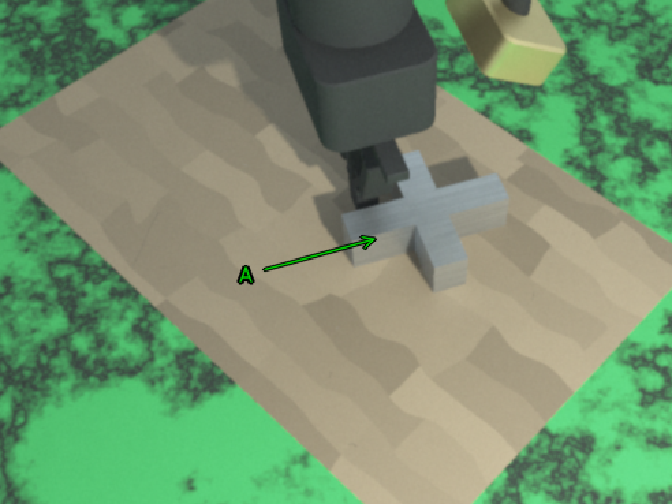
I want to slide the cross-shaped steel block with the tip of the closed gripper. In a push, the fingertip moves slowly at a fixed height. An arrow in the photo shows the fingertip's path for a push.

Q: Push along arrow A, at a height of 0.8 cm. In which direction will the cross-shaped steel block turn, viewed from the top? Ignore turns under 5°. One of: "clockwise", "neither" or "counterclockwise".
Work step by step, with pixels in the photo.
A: The push goes from [264, 269] to [373, 239].
In the photo, it goes mostly right.
The center of mass is at [425, 220].
The push's line passes through the center of mass.
Pushing right, through the center of mass, slides it with almost no turn.
Answer: neither
